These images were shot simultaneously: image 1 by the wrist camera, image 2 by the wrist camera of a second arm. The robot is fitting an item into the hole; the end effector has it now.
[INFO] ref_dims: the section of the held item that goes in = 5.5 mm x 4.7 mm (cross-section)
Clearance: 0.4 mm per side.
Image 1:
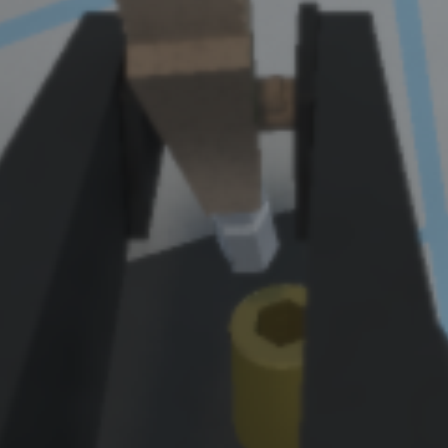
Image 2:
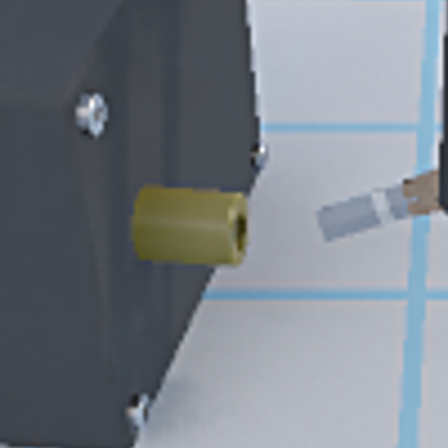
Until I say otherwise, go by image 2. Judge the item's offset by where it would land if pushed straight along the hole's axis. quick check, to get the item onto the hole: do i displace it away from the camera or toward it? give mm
toward the camera, 3 mm
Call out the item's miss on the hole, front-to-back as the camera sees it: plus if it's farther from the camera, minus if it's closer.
+3 mm
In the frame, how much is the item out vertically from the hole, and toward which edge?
2 mm, toward the top edge
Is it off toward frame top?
Yes
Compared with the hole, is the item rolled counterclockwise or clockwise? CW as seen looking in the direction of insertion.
clockwise
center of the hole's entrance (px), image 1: [283, 322]
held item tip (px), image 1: [250, 249]
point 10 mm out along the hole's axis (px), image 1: [282, 249]
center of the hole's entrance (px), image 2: [240, 230]
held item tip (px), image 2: [322, 225]
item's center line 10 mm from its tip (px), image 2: [387, 205]
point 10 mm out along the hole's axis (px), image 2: [309, 236]
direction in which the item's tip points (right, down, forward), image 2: [-0.96, 0.28, 0.05]
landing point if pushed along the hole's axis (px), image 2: [246, 218]
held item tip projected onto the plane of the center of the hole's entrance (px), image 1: [253, 332]
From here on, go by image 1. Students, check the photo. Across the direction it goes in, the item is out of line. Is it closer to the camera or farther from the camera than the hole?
Closer
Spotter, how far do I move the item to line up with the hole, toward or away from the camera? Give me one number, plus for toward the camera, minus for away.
-1 mm
